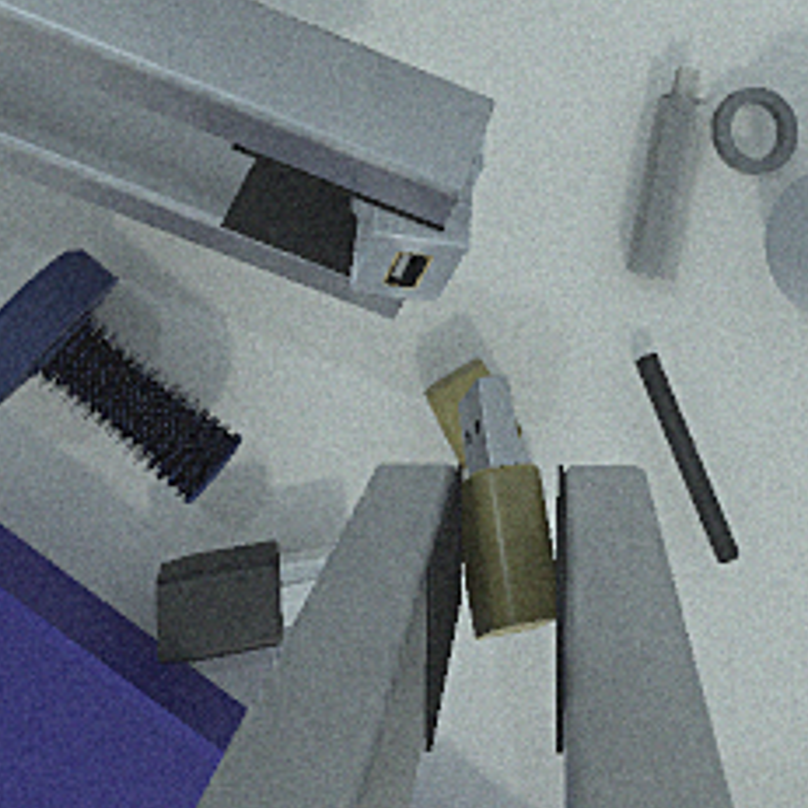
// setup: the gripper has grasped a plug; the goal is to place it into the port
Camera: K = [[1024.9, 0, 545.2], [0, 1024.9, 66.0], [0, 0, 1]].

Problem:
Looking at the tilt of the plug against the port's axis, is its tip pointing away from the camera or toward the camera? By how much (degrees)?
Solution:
toward, 3°
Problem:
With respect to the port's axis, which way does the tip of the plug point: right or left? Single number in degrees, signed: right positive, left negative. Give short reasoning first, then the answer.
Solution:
Tip at (482, 389)
30 mm back along its center line: (517, 628)
If it were straight, that would be at (470, 631)
The difference has a component of 47.8 px right
At about 8.03 px/mm, that's 47.8 / 8.03 = 6.0 mm
Its back end leans asin(6.0 / 30) = 12° that way, so its tip points left
Answer: -12
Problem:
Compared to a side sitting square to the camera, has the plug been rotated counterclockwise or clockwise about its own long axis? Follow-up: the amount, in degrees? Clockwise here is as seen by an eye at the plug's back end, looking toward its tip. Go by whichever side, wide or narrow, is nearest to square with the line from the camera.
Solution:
clockwise, 16°
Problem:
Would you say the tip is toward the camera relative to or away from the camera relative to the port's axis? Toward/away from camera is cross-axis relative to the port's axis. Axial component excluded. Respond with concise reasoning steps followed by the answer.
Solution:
Tip at (482, 389), port at (407, 270)
Gap along the axis ≈ 20.4 mm
Pushed straight in, it lands at (488, 255)
Its miss has a component of 20.2 px toward the camera
Scale that way ≈ 2.75 px/mm
Offset = 20.2 / 2.75 = 7.3 mm
Answer: toward
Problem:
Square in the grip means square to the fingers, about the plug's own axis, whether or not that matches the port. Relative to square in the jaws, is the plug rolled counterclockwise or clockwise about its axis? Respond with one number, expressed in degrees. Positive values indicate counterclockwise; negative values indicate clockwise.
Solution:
-17
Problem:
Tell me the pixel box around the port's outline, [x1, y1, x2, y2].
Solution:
[384, 252, 430, 287]
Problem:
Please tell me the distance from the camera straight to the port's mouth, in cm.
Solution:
16.5 cm
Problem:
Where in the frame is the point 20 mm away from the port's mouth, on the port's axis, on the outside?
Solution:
(394, 398)
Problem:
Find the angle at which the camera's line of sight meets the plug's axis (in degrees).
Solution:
75°
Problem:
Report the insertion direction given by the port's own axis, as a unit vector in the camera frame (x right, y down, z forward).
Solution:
[0.01, -0.81, 0.58]
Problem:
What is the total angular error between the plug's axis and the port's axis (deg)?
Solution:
12°
